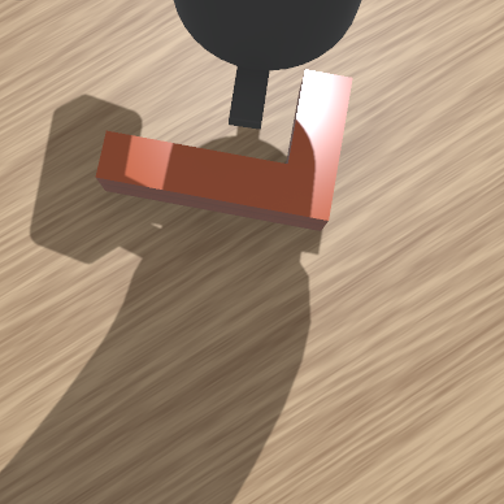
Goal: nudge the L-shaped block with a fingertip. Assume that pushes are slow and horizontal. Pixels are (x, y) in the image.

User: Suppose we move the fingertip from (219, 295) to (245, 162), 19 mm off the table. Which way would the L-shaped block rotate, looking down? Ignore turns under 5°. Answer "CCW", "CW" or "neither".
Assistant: neither

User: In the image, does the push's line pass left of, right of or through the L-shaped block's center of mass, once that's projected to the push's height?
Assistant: Through it

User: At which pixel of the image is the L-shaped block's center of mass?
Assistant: (247, 166)

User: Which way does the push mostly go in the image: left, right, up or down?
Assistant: up
